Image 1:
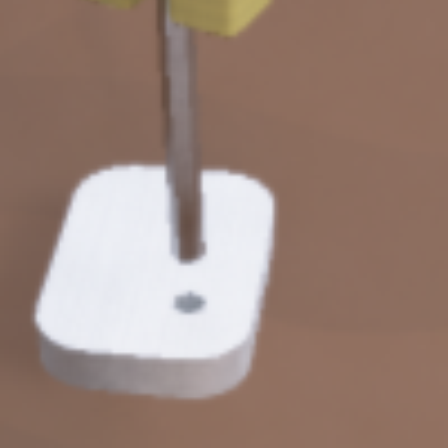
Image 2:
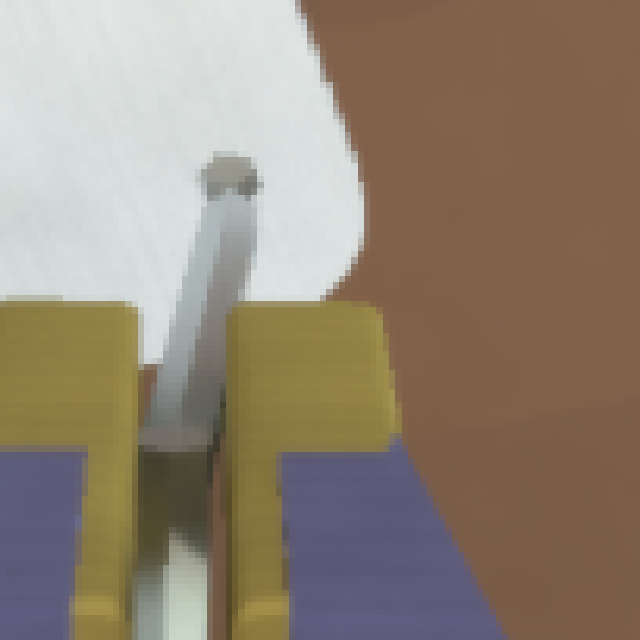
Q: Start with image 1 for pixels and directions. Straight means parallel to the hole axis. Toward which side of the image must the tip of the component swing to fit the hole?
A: Left

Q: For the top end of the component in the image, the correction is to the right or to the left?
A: right

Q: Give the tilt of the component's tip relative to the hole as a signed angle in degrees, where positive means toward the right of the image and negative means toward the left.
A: +2°

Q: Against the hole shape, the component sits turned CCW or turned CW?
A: CW

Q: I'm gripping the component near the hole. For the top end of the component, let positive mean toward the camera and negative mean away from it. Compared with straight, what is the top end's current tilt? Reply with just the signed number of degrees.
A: -6

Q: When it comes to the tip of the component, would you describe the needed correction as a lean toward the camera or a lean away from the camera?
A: Away
